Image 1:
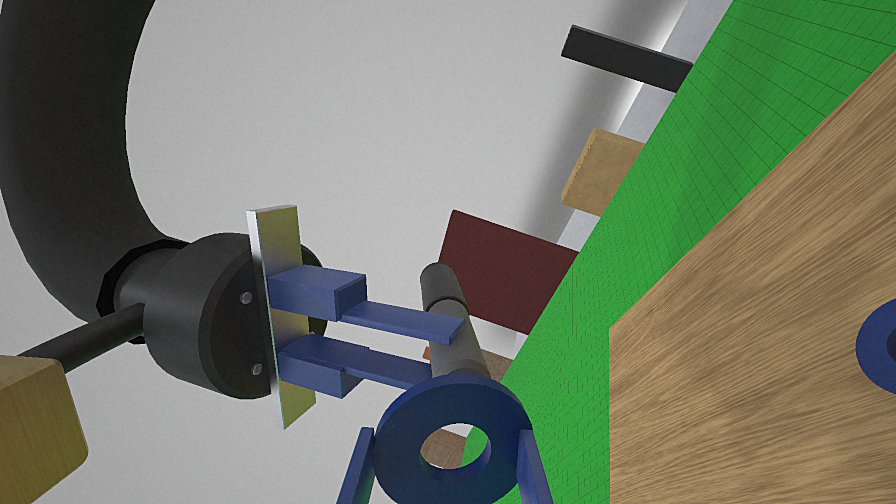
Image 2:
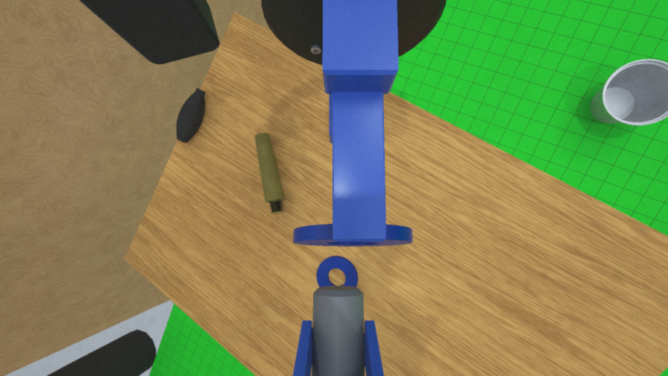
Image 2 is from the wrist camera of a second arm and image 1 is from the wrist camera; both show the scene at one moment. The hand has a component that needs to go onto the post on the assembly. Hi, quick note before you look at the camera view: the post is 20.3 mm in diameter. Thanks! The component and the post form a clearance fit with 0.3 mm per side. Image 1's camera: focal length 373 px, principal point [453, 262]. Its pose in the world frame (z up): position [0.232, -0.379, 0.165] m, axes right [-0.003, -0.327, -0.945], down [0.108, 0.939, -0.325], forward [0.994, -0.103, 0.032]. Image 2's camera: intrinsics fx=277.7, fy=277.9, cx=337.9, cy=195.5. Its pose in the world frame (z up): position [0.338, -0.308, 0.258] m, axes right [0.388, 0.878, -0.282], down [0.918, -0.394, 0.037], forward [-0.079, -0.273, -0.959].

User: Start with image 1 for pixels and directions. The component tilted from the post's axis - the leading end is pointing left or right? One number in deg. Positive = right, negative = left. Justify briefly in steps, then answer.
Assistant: Leading end at [453, 441]
10 mm back along its center line: [458, 468]
If it were straight, that would be at [457, 468]
The difference has a component of 0.7 px right
At about 3.67 px/mm, that's 0.7 / 3.67 = 0.2 mm
Its rear end leans asin(0.2 / 10) = 1° that way, so its leading end points left
=> -1
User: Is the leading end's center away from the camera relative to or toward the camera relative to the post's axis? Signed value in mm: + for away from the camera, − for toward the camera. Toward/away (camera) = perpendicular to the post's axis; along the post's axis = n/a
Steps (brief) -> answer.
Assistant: Image 1: leading end at [453, 441], post at [463, 388]
Image 2: leading end at [352, 243], post at [338, 287]
Let g be the gap along the axis, d the offset away from image 1's camera, and s the offset to the right in image 1
s ≈ -6.4 mm
In image 1 it looks 13.7 mm out along the axis: 0.59 g + 0.81 d + 0.03 s = 13.7
In image 2 it looks 16.8 mm out along the axis: 0.99 g + 0.02 d + 0.11 s = 16.8
Solving: g = 17.6 mm, d = 4.3 mm
=> 4.3
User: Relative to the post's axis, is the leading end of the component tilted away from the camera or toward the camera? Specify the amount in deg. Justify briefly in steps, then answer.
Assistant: Leading end at [453, 441]
10 mm back along its center line: [458, 468]
If it were straight, that would be at [457, 468]
The difference has a component of 0.1 px away from the camera
At about 2.88 px/mm, that's 0.1 / 2.88 = 0.0 mm
Its rear end leans asin(0.0 / 10) = 0° that way
=> 0°
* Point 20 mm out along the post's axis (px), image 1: [473, 430]
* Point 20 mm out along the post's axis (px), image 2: [338, 237]
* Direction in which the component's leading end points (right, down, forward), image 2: [0.00, 0.97, -0.23]
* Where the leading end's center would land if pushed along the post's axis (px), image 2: [352, 289]
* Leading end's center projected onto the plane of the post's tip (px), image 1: [447, 403]
